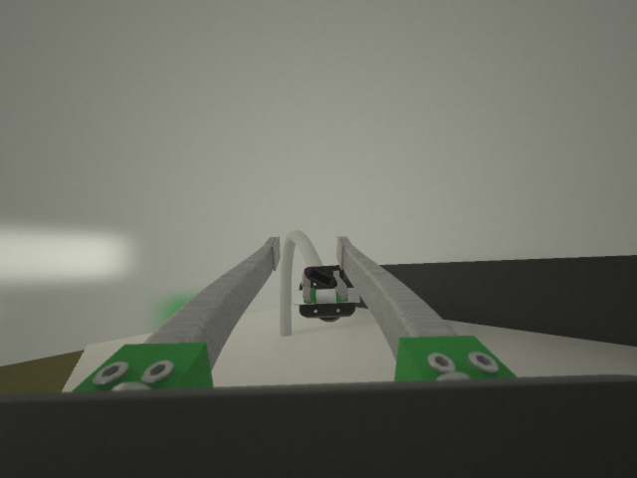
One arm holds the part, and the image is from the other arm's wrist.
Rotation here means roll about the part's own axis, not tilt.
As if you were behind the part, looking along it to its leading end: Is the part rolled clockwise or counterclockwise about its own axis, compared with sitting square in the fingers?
counterclockwise

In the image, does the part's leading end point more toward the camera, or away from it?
toward

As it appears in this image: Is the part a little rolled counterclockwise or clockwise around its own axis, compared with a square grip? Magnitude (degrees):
clockwise, 28.3°

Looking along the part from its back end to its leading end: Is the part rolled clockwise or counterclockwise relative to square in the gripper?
counterclockwise

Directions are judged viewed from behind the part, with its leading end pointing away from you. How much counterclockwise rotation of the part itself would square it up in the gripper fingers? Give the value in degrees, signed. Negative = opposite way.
-28.3
